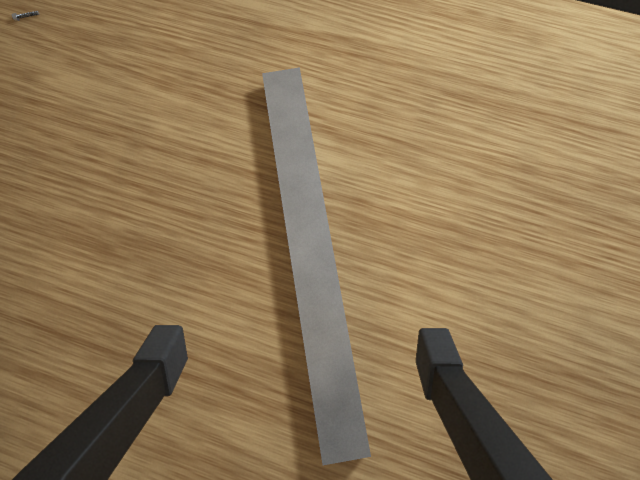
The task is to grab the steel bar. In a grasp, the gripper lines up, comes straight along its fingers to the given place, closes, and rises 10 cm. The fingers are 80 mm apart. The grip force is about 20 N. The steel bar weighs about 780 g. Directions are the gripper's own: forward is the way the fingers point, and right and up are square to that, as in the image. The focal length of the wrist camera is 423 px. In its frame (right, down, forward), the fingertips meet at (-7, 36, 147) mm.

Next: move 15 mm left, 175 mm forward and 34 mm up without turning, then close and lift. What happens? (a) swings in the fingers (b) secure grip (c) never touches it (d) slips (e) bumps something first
a

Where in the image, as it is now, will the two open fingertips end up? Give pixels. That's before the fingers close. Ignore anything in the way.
(237, 143) and (352, 143)

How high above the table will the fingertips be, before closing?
8 mm
